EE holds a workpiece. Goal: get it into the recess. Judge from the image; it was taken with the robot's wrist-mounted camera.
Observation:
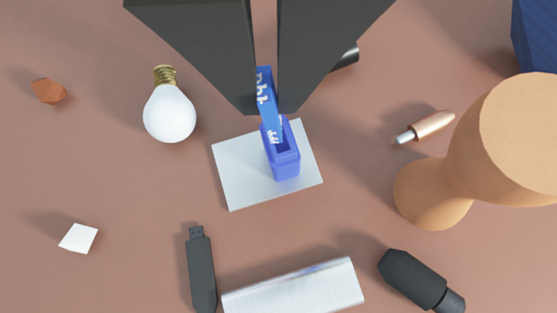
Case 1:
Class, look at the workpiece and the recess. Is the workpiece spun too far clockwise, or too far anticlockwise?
clockwise
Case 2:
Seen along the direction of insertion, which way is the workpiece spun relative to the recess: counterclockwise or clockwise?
It's spun clockwise.
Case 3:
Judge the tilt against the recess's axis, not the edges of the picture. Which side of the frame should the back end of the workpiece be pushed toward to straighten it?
Right
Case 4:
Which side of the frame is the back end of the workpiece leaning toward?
Left
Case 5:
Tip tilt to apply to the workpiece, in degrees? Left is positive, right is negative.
+3°
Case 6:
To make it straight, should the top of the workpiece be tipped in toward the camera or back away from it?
It should be tipped 2 degrees in toward the camera.
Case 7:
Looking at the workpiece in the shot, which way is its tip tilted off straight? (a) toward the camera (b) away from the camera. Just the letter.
a
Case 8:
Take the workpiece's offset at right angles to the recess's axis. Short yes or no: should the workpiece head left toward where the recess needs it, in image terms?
No
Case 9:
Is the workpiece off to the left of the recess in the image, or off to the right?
It's off to the left.
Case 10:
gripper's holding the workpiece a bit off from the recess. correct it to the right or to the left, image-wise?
to the right
